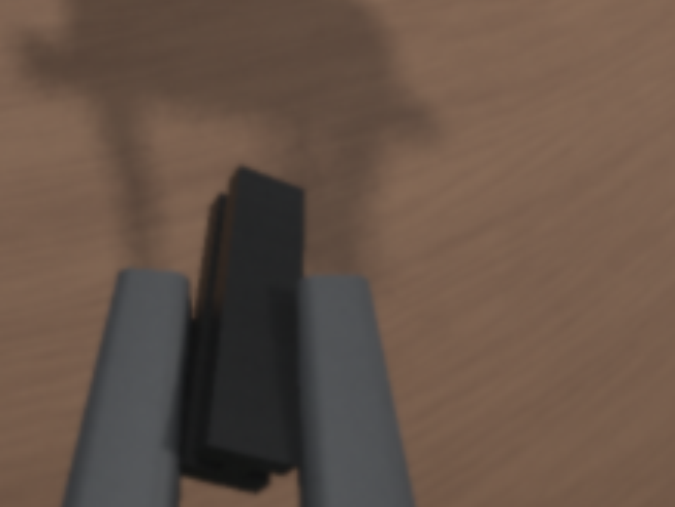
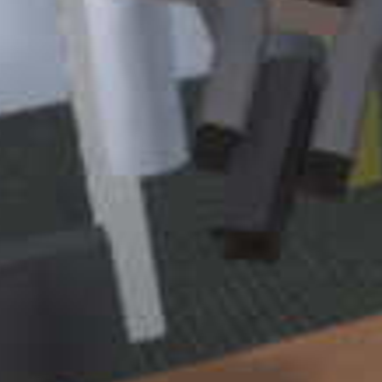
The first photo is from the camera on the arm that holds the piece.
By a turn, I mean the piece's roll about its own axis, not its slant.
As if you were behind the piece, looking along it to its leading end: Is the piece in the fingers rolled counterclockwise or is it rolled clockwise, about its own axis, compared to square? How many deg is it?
Clockwise, 25°
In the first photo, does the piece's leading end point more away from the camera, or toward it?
Away
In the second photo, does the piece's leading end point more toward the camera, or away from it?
Toward
